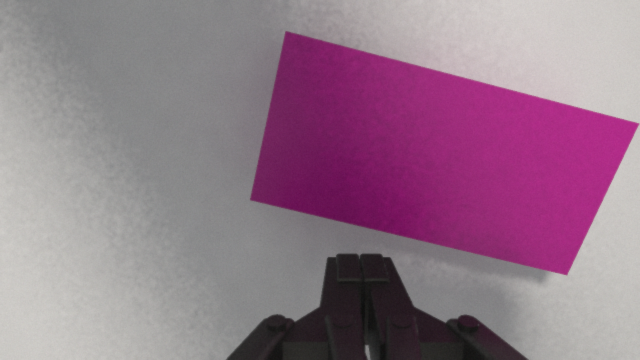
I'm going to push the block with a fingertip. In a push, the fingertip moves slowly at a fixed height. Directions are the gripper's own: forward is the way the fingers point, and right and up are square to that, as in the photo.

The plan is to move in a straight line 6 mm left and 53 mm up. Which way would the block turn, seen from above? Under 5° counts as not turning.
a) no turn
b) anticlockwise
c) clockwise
c

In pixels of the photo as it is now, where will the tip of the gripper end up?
(341, 118)
